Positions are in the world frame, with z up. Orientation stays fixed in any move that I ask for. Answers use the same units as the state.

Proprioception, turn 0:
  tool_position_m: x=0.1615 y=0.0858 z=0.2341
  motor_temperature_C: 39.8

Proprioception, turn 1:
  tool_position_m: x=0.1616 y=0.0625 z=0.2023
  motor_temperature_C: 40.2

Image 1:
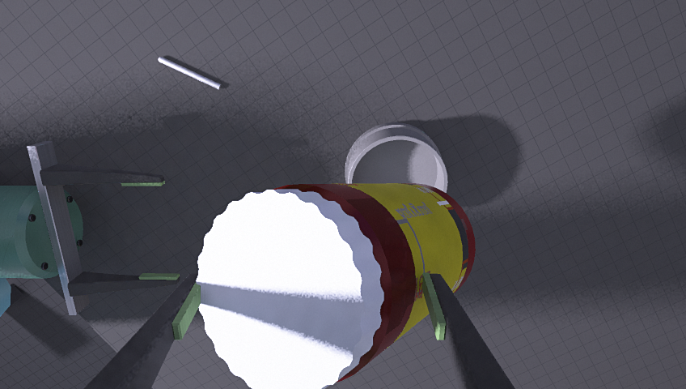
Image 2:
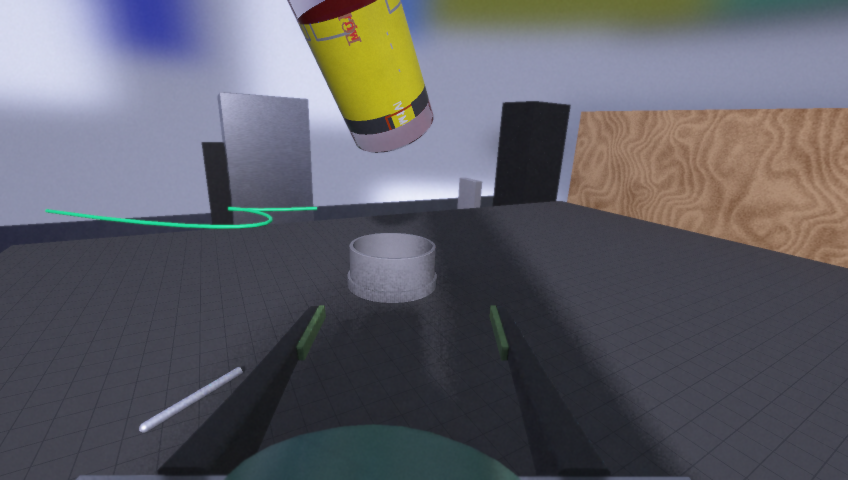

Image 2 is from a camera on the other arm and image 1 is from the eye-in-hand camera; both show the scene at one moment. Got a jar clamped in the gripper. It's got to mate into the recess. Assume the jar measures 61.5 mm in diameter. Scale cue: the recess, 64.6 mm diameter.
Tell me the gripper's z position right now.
0.2023
